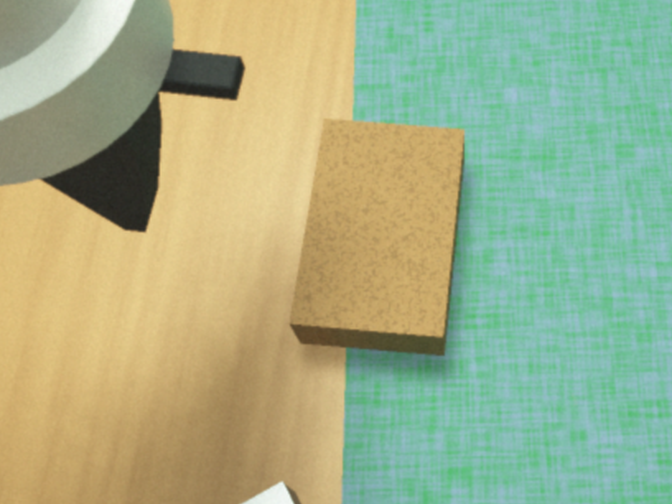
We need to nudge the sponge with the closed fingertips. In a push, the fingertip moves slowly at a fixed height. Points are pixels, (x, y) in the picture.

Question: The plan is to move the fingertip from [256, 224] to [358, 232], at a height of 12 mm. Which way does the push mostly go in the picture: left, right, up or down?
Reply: right

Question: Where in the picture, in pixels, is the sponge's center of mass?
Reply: [383, 235]

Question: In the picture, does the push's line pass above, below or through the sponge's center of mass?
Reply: Through it

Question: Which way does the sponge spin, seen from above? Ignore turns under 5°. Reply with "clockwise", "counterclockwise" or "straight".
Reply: straight
